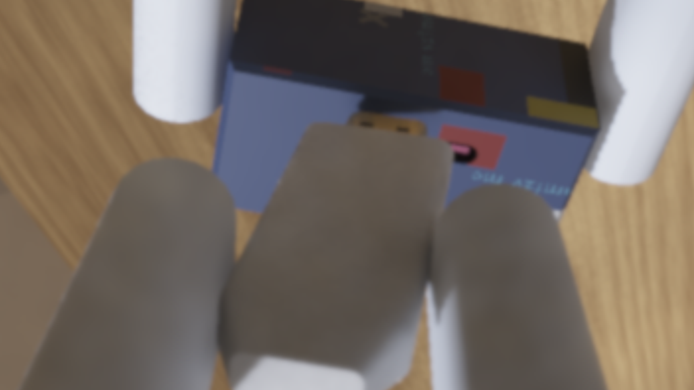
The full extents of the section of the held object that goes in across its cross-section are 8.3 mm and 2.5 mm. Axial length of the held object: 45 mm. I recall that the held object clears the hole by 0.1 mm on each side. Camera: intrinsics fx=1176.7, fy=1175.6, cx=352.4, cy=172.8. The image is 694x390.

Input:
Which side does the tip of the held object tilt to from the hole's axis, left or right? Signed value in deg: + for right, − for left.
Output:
6.5

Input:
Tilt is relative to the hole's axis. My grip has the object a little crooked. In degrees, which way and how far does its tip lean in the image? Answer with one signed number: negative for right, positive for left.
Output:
-6.5°

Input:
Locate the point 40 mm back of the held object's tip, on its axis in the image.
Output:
(311, 339)

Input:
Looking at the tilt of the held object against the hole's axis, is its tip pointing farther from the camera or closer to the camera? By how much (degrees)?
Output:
farther, 16.6°

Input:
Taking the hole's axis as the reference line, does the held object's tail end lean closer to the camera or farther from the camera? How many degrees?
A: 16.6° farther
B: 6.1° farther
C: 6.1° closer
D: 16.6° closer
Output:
D

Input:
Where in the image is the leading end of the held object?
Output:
(388, 126)

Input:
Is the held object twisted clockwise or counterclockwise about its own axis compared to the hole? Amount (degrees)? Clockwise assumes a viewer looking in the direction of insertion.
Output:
counterclockwise, 7.9°

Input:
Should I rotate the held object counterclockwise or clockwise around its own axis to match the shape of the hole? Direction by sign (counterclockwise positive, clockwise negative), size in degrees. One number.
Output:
-7.9

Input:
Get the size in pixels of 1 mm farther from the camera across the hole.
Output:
7.2

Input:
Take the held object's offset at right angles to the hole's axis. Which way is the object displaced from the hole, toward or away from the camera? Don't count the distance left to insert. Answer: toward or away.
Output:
toward

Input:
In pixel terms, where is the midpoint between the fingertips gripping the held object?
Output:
(333, 249)

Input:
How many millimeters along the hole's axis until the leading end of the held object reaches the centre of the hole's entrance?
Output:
1.4 mm

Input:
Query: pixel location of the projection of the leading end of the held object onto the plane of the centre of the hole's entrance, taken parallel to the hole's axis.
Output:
(388, 117)

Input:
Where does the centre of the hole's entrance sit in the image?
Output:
(438, 149)

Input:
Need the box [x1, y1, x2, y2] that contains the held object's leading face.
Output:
[348, 110, 428, 141]

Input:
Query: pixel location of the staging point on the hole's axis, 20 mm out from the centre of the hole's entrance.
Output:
(439, 290)
